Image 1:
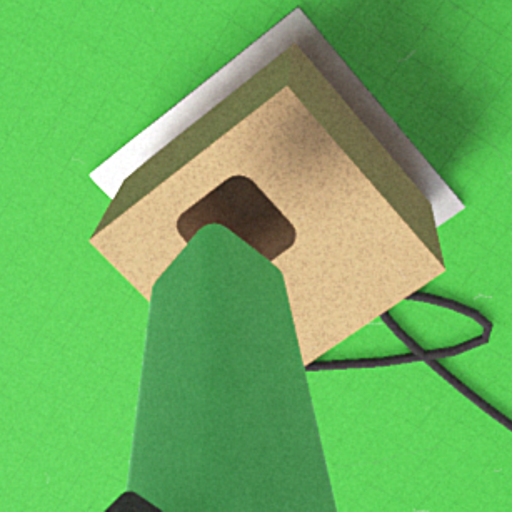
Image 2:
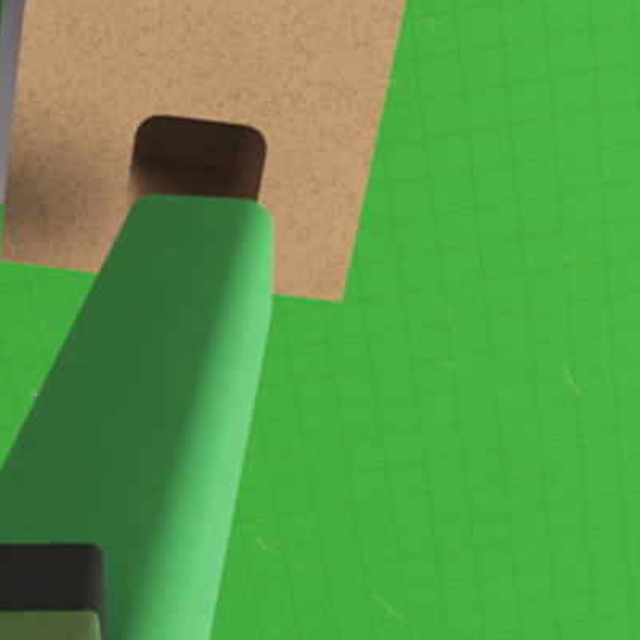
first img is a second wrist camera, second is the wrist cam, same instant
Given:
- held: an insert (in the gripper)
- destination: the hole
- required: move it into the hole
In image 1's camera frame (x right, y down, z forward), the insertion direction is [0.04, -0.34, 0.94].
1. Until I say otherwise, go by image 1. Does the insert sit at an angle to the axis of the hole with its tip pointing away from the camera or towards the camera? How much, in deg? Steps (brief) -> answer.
If it were straight, the insert would be seen about 32° from end-on
It's seen about 24° from end-on
Its tail end leans 32 - 24 = 8° towards the camera, so its tip points away from the camera
Final answer: 8° away

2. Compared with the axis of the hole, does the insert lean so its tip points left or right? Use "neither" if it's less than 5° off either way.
left

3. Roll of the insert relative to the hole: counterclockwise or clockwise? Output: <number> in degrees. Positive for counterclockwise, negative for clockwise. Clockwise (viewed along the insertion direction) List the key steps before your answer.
Across its tip, its midline runs from x=180, y=256 to x=254, y=311
Matched to the hole, that would run from x=186, y=251 to x=248, y=316
So it's rolled about 9° counterclockwise
Final answer: 9

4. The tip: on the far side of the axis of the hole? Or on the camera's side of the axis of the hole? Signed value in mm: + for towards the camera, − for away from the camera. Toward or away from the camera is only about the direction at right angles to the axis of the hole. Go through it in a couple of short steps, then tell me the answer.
Image 1: tip at x=218, y=284, hole at x=236, y=230
Image 2: tip at x=201, y=260, hole at x=194, y=180
Let g be the gap along the axis, d the offset away from image 1's camera, and s the offset to the right in image 1
s ≈ -1.3 mm
In image 1 it looks 13.5 mm out along the axis: 0.47 g + 0.88 d = 13.5
In image 2 it looks 14.0 mm out along the axis: 0.42 g - 0.36 d - 0.83 s = 14.0
Solving: g = 30.1 mm, d = -0.7 mm
Final answer: 0.7

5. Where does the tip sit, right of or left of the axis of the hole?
left

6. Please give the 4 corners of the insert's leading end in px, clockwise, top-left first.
x=211, y=221, x=284, y=276, x=224, y=345, x=150, y=292

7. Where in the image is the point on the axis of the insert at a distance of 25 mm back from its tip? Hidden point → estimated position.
x=220, y=331

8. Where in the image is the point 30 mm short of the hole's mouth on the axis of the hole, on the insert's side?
x=222, y=287

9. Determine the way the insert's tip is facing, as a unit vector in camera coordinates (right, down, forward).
[-0.12, -0.22, 0.97]

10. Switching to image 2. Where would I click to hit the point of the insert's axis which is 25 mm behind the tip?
x=177, y=330

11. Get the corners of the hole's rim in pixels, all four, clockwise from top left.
x=138, y=111, x=271, y=127, x=249, y=247, x=120, y=231

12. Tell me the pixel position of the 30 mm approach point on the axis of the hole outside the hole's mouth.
x=201, y=251

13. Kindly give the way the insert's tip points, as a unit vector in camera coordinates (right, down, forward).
[0.19, -0.29, 0.94]

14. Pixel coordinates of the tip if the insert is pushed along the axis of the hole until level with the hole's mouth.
x=194, y=187

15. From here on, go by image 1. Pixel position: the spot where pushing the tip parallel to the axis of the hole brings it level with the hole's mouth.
x=232, y=226

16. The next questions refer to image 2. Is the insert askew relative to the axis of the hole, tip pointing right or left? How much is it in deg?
11° right

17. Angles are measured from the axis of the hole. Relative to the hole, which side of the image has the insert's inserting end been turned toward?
Right
